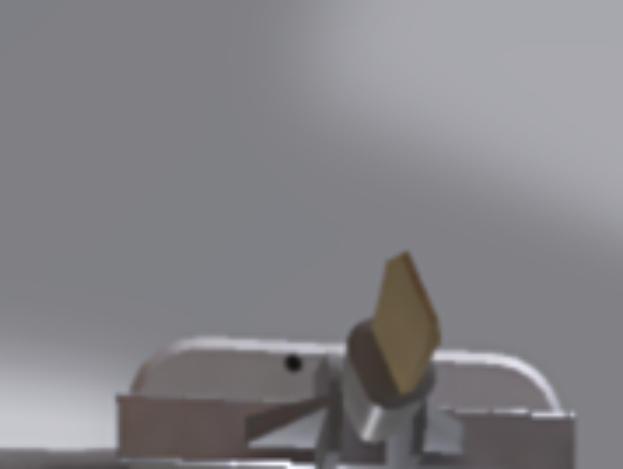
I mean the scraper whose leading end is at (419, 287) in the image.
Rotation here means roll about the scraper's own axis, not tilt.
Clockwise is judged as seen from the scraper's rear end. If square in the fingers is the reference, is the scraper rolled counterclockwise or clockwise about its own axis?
clockwise
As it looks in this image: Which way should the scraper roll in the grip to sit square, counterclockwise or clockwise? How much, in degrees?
clockwise, 25 degrees
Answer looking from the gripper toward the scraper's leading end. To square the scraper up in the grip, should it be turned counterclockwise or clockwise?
counterclockwise
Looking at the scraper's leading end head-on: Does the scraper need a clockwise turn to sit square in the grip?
yes
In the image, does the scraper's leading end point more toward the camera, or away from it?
toward
